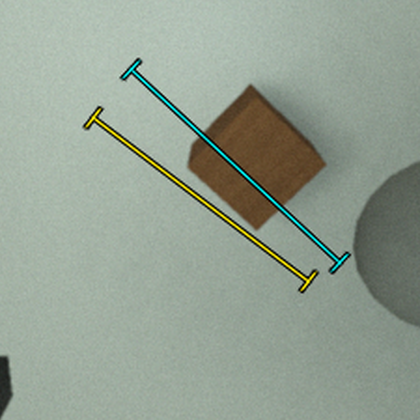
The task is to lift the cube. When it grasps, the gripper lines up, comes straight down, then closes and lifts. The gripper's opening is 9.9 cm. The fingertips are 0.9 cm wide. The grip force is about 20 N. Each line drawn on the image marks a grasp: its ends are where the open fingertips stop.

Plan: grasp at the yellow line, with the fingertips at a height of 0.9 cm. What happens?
The fingers miss it, and close on air.
